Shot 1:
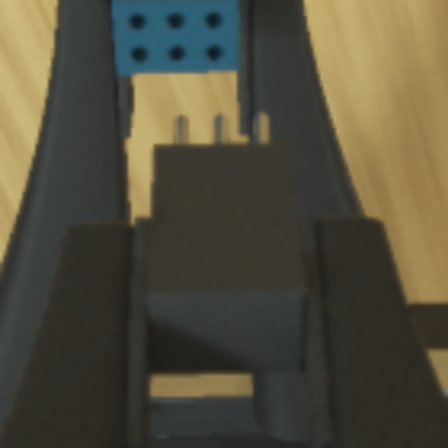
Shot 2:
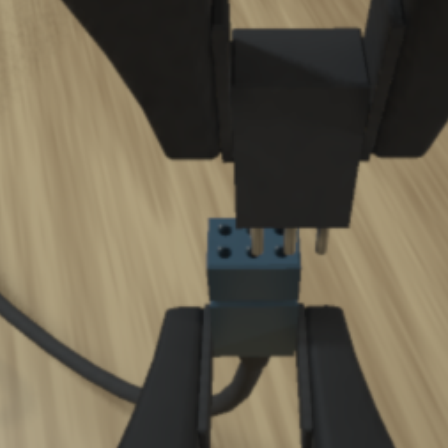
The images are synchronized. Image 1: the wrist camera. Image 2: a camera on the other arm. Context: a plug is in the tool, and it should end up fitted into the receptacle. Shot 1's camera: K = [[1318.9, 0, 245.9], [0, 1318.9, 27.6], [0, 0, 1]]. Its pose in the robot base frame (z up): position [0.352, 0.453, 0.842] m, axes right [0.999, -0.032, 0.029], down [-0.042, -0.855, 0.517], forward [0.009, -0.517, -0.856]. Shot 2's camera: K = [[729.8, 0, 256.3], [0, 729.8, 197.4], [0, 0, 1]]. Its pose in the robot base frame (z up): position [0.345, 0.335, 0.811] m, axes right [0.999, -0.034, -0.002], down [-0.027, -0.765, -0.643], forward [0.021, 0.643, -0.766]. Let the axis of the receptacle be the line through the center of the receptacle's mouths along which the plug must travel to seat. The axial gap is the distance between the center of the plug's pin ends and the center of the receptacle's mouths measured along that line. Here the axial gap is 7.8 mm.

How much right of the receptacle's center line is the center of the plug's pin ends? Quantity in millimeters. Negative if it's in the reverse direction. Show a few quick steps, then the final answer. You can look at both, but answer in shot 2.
Tip at [288, 237], receptacle at [253, 240]
Gap along the axis ≈ 7.8 mm
Pushed straight in, it lands at [286, 277]
Its miss has a component of 33.8 px right
Scale that way ≈ 8.19 px/mm
Offset = 33.8 / 8.19 = 4.1 mm
=> +4.1

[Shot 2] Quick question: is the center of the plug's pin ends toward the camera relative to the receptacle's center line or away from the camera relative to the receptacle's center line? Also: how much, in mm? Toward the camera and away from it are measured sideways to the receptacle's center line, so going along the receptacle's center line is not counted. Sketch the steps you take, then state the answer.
Shot 2: tip at [288, 237], receptacle at [253, 240]
Shot 1: tip at [221, 136], receptacle at [176, 38]
Let g be the gap along the axis, d the offset away from shot 2's camera, and s the offset to the right in shot 2
s ≈ 4.1 mm
In shot 2 it looks 0.3 mm out along the axis: 0.61 g + 0.8 d - 0.03 s = 0.3
In shot 1 it looks 8.6 mm out along the axis: 0.52 g - 0.86 d - 0.02 s = 8.6
Solving: g = 7.8 mm, d = -5.4 mm
=> Toward, 5.4 mm

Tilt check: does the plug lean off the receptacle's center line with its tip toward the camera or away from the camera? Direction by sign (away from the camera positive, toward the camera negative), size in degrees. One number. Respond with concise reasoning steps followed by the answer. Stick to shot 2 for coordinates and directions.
Tip at [288, 237]
20 mm back along its center line: [296, 102]
If it were straight, that would be at [295, 103]
The difference has a component of 0.9 px away from the camera
At about 7.43 px/mm, that's 0.9 / 7.43 = 0.1 mm
Its back end leans asin(0.1 / 20) = 0° that way
=> 0

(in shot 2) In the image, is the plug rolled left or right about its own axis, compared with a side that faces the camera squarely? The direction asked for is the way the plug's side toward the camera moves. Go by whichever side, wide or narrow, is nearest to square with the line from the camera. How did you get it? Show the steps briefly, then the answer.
Across its tip, its midline runs from [252, 237] to [324, 237]
Square to the camera, that would run from [253, 235] to [324, 239]
So it's rolled about 5° right
=> Right
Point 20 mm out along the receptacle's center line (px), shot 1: [172, 168]
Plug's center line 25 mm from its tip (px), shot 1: [227, 332]
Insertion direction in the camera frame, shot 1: [-0.03, -0.51, 0.86]
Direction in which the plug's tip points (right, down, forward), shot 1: [-0.03, -0.50, 0.86]
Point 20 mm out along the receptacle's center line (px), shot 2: [252, 123]
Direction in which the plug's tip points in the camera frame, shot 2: [0.00, 0.65, 0.76]
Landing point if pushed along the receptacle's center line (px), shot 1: [220, 88]
